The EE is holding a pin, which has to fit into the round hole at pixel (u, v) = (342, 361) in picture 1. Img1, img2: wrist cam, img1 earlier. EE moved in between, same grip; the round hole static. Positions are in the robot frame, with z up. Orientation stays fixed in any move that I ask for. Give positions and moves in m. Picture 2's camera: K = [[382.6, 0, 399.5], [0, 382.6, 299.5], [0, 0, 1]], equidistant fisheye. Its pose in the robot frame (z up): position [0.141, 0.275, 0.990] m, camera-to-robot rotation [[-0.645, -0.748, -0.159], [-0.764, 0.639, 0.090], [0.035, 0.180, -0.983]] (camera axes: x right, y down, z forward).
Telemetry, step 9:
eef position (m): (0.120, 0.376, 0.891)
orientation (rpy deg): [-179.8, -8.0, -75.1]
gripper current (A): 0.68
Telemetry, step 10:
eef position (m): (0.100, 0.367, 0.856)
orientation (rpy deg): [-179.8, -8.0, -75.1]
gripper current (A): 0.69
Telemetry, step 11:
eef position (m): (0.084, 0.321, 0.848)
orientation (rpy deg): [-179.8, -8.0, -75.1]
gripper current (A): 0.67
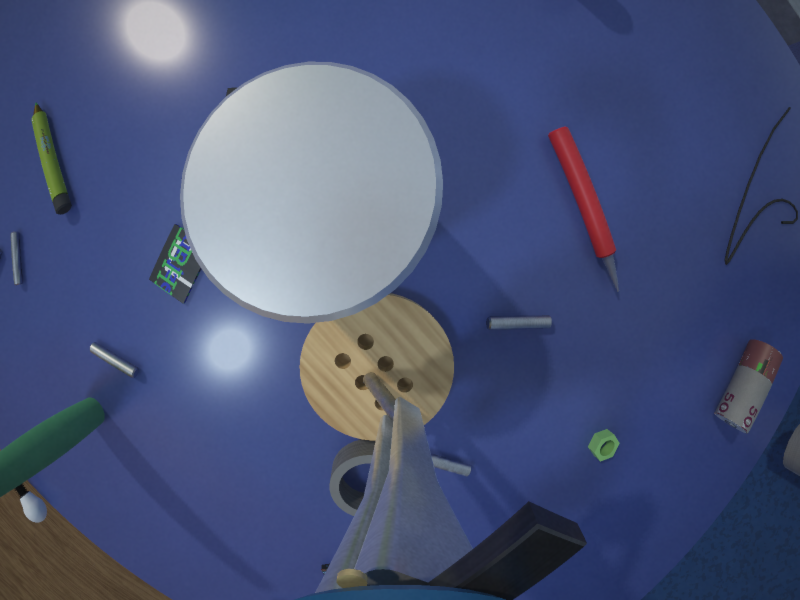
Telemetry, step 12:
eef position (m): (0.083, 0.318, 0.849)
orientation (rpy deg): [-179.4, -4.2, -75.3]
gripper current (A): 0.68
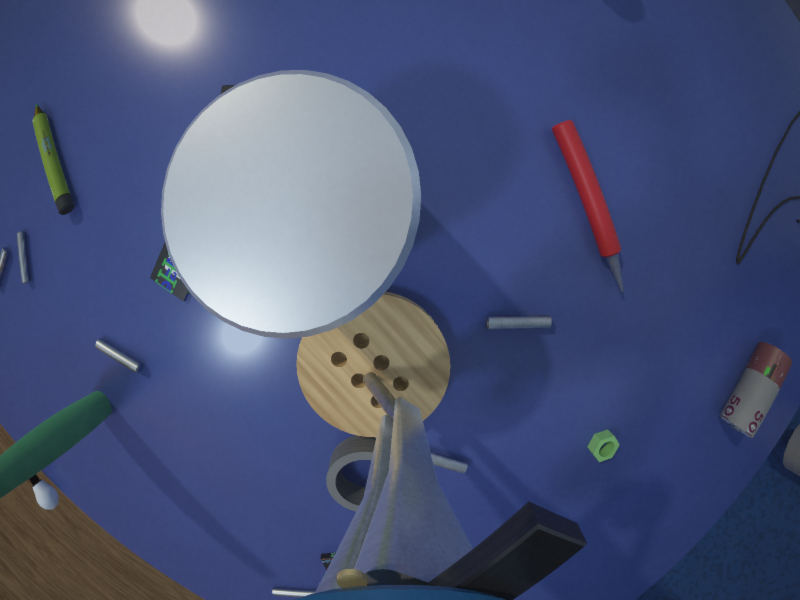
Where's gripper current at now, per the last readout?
0.68 A
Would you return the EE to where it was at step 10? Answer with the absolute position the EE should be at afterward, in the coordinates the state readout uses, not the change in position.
(0.100, 0.367, 0.856)
